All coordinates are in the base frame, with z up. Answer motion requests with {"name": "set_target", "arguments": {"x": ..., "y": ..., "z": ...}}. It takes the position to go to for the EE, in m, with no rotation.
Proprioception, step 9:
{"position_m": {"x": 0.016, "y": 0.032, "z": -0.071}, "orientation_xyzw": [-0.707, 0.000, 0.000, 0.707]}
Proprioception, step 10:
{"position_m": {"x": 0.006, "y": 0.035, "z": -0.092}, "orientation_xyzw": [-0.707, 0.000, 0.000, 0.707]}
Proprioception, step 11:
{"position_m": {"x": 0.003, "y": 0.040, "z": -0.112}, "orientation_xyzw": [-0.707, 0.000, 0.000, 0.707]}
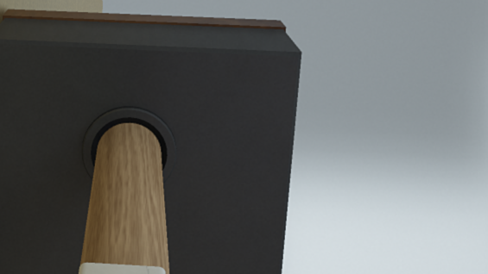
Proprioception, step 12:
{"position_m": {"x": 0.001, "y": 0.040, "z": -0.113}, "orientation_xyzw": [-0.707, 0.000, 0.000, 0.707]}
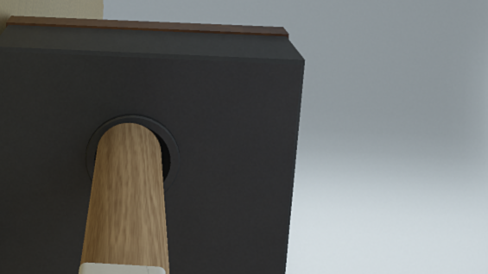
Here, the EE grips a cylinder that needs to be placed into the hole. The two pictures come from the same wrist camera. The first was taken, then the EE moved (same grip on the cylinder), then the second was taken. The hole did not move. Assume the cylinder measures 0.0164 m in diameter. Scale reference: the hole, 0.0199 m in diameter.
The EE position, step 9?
{"x": 0.016, "y": 0.032, "z": -0.071}
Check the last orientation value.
[-0.707, 0.000, 0.000, 0.707]
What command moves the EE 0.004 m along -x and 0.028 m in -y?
{"name": "set_target", "arguments": {"x": -0.003, "y": 0.012, "z": -0.113}}
